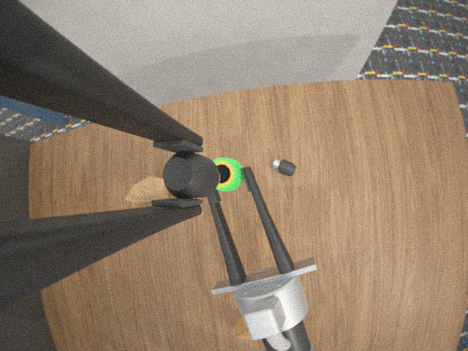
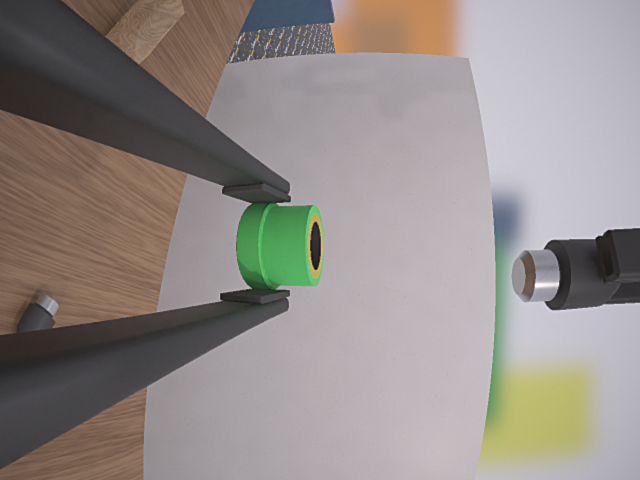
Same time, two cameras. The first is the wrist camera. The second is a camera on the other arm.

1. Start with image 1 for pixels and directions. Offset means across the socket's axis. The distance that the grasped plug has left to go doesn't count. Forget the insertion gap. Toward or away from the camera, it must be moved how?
Away from the camera
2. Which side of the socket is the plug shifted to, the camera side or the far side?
The camera side, 14 mm.
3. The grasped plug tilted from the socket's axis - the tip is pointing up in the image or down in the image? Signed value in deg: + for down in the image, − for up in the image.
+1
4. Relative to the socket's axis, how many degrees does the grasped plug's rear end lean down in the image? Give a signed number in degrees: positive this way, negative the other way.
-1
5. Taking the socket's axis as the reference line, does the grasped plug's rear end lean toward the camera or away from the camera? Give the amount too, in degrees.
1° away
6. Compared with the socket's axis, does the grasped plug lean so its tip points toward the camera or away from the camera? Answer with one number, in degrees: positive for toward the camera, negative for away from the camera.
+1
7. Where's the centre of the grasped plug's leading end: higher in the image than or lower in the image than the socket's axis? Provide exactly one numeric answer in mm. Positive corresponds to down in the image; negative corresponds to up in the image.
+4
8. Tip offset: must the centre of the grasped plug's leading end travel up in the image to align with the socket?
Yes
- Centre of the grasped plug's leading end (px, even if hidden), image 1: [208, 178]
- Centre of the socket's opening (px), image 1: [221, 173]
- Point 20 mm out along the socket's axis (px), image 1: [214, 172]
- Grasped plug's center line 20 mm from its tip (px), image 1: [194, 176]
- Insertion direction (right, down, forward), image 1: [0.25, 0.04, 0.97]
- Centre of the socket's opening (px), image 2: [315, 245]
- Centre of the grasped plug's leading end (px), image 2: [518, 276]
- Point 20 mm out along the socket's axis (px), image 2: [371, 245]
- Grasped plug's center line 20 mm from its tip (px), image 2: [567, 274]
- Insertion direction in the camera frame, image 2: [-0.98, 0.01, 0.22]
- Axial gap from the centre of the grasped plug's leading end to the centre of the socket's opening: 70 mm
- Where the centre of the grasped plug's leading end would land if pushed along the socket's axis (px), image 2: [308, 277]
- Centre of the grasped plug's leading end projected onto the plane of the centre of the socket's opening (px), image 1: [235, 180]
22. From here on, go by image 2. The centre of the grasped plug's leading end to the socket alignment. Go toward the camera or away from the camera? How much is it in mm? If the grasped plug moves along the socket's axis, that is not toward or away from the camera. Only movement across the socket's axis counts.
10 mm away
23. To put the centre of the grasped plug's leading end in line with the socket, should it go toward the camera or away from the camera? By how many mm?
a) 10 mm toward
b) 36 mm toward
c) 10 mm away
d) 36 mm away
c
